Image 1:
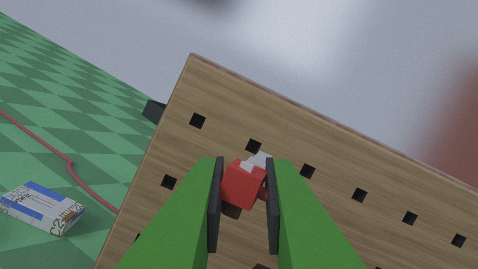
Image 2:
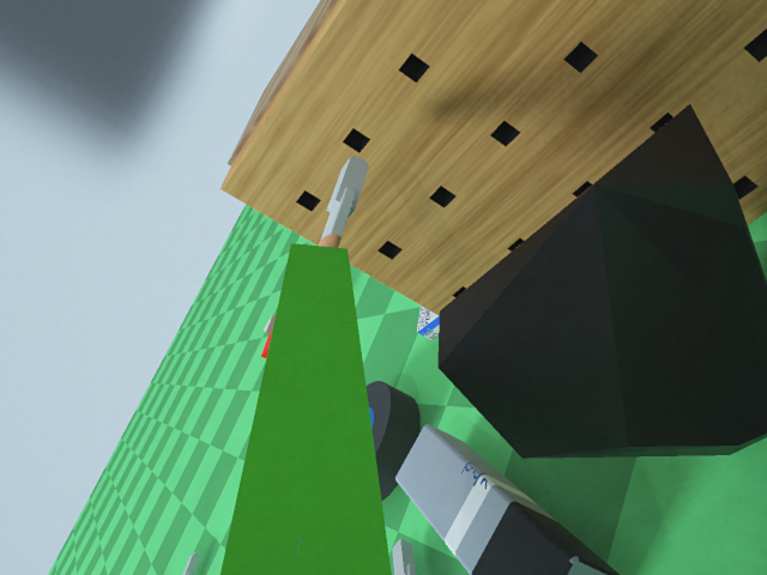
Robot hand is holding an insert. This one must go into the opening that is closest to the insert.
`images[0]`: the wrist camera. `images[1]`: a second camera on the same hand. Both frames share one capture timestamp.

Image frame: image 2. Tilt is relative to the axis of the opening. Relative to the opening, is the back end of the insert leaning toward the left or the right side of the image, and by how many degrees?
Toward the left side, 4 degrees
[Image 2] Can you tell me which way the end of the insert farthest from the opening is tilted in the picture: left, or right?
Left
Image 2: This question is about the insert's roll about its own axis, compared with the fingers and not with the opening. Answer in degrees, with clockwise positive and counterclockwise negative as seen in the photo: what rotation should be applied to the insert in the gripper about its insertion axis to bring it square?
-20°
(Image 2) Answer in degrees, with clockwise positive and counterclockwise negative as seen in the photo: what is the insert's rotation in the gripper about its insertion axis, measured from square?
+20°
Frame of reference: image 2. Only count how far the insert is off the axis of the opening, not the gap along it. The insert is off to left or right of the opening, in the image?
Right
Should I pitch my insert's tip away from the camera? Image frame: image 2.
Yes.
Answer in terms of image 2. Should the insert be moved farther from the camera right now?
Yes
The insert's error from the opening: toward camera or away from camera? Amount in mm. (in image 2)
Toward camera, 2.7 mm.
